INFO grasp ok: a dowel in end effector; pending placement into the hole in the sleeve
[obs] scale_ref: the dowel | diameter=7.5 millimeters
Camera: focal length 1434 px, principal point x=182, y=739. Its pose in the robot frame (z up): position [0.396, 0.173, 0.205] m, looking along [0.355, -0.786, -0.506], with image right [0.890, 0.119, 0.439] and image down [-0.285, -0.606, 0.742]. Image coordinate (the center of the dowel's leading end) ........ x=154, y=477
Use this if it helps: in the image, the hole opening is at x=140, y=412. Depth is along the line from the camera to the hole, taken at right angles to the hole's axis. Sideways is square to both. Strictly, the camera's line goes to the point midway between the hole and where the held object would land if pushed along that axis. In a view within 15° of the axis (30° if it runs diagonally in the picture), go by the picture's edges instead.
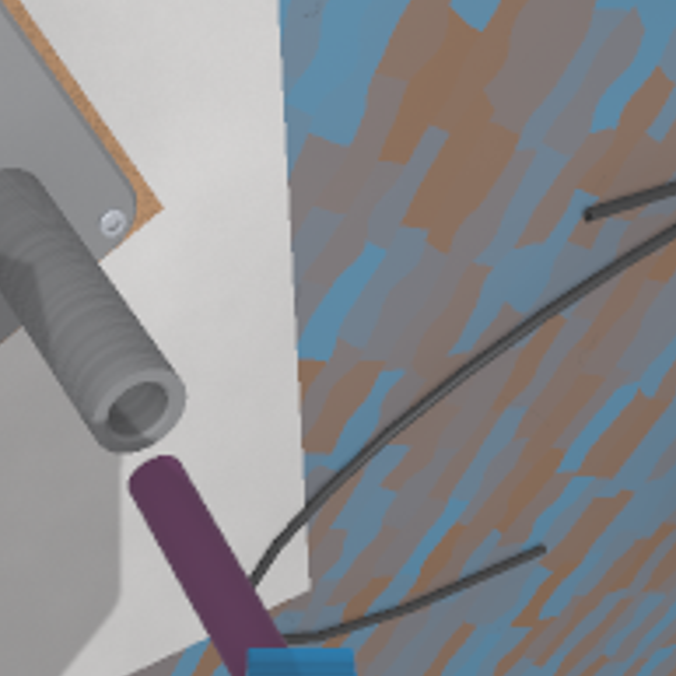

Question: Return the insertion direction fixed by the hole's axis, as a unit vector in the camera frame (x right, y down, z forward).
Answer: [-0.44, -0.74, 0.51]

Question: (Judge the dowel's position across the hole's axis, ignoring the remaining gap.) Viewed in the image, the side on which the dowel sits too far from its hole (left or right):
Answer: Left

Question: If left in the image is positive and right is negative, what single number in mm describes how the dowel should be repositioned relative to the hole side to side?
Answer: -2.9 mm

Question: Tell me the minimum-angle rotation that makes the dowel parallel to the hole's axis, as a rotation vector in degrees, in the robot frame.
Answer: [-4, 1, 0]

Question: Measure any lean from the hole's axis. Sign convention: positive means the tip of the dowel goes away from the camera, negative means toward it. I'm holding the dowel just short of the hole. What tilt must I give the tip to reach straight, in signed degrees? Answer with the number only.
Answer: 3

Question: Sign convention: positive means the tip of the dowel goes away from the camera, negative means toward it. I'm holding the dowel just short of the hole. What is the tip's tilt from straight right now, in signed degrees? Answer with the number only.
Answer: -3

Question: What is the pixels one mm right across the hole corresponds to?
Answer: 8.2

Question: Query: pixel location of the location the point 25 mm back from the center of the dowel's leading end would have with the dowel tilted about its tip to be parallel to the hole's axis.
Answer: x=247, y=617

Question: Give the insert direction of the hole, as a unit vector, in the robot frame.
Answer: [0.00, 0.00, -1.00]

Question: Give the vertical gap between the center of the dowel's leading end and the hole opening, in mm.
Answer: 4.8 mm

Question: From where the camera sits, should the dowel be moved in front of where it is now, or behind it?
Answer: in front

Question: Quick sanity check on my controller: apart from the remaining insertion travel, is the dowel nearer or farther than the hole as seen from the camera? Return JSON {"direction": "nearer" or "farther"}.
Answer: {"direction": "farther"}

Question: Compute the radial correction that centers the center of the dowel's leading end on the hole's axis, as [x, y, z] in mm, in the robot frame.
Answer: [-0.5, 6.6, 0.0]

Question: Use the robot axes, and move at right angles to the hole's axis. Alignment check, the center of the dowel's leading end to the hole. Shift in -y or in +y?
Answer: +y

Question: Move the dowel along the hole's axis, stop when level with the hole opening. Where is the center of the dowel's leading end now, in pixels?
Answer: x=138, y=452

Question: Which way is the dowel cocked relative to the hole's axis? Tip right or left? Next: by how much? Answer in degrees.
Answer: right, 3°

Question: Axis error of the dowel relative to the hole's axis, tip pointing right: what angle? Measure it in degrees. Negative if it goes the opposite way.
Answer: 3

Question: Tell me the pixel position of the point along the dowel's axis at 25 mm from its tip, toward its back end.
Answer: x=241, y=629

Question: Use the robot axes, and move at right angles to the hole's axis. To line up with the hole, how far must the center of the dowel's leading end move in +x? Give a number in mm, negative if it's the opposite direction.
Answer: -0.5

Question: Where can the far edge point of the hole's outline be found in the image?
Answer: x=152, y=430

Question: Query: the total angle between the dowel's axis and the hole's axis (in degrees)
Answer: 4°
